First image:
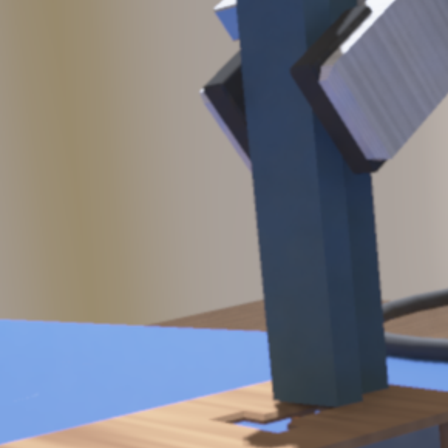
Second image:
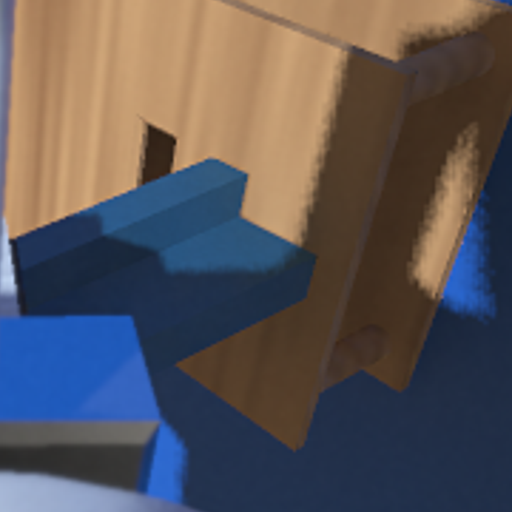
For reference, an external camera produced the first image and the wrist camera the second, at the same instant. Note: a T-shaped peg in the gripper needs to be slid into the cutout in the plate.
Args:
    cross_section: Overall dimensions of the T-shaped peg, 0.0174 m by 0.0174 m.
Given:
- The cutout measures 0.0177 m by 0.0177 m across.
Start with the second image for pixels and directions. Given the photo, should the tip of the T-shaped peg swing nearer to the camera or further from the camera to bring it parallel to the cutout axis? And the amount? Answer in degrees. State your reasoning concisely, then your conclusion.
Tip at (253, 246)
20 mm back along its center line: (134, 301)
If it were straight, that would be at (130, 303)
The difference has a component of 4.3 px nearer to the camera
At about 5.24 px/mm, that's 4.3 / 5.24 = 0.8 mm
Its rear end leans asin(0.8 / 20) = 2° that way, so its tip points further from the camera
Answer: nearer, 2 degrees

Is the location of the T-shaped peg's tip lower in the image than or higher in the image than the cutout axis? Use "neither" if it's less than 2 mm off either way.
lower

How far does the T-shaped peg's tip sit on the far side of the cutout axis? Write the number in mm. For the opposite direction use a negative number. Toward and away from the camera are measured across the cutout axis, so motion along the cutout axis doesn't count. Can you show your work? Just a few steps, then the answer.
The second image: tip at (253, 246), cutout at (177, 209)
The first image: tip at (342, 395), cutout at (287, 414)
Let g be the gap along the axis, d the offset away from the second image's camera, and s the offset downward in the second image
s ≈ 8.4 mm
In the second image it looks -6.6 mm out along the axis: 0.77 g + 0.64 d - 0.02 s = -6.6
In the first image it looks 2.3 mm out along the axis: 0.98 g - 0.2 d - 0.03 s = 2.3
Solving: g = 0.4 mm, d = -10.6 mm
Answer: -10.6
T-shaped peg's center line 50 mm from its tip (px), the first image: (317, 108)
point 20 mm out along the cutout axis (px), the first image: (276, 297)
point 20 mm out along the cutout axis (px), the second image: (59, 260)
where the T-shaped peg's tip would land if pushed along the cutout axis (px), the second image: (256, 245)
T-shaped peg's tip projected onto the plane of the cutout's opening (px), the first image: (342, 398)
